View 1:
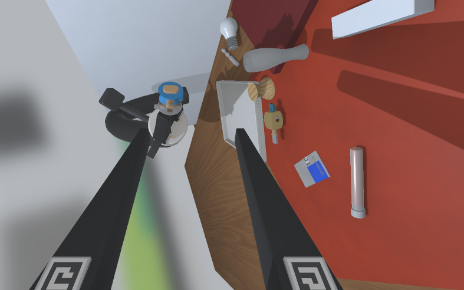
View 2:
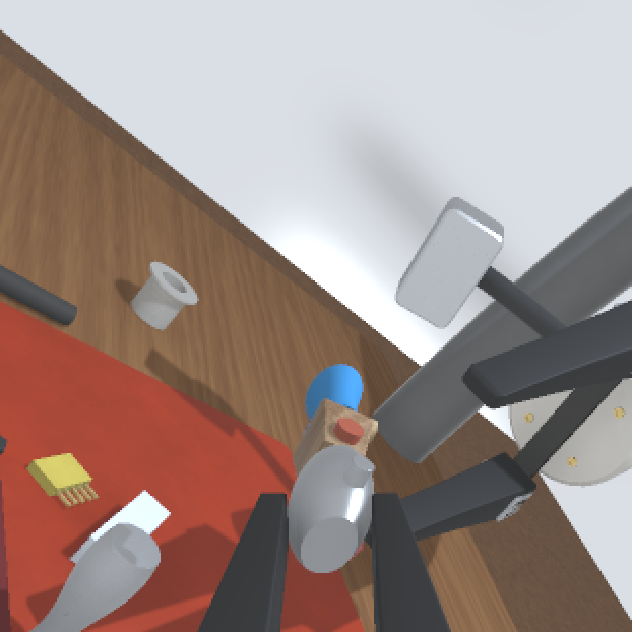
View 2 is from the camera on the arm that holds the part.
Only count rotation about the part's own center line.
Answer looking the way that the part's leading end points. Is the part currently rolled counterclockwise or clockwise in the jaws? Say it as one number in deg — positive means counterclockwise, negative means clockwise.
-26.3
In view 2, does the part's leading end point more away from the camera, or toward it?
Away
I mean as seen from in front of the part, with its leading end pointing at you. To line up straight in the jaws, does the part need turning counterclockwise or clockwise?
Clockwise
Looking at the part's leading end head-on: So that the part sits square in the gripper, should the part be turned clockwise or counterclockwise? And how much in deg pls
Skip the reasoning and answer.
Clockwise, 26.3°
